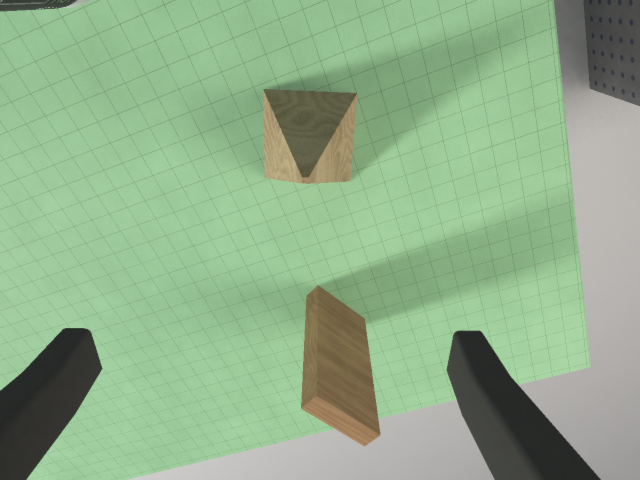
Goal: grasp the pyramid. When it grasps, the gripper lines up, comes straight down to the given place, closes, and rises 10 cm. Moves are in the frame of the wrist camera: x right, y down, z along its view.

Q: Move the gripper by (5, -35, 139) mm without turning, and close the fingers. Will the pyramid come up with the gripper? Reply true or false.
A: false

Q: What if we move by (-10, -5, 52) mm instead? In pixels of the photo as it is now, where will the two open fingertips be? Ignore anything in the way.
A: (137, 305) and (388, 307)

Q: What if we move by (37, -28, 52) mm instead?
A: (253, 248) and (504, 249)
